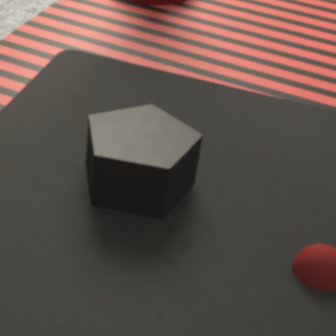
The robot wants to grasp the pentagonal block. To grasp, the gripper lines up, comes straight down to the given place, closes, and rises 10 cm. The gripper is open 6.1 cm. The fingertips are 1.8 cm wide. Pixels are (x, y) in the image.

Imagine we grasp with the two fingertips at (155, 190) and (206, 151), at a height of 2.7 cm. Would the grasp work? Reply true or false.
true
